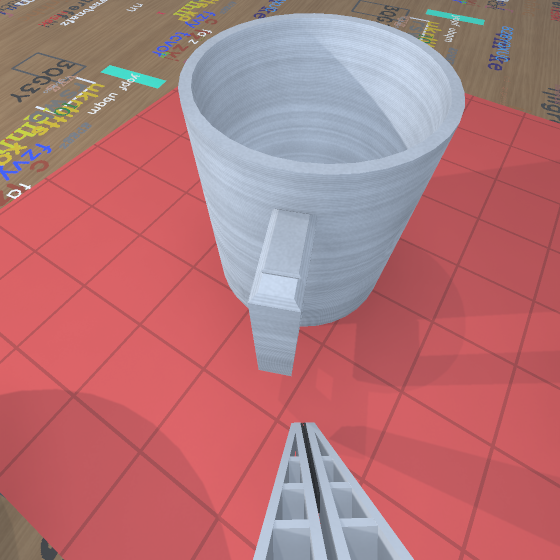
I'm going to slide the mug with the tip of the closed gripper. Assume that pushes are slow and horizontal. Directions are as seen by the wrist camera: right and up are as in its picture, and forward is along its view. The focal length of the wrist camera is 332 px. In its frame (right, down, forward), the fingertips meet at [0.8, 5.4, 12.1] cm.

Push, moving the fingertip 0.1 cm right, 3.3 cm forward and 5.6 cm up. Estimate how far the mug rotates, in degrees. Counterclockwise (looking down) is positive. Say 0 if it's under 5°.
0

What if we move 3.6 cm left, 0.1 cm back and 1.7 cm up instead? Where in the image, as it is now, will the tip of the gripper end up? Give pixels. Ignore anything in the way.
[203, 383]

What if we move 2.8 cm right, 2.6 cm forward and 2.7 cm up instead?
[362, 341]

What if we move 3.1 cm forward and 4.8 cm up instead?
[298, 293]
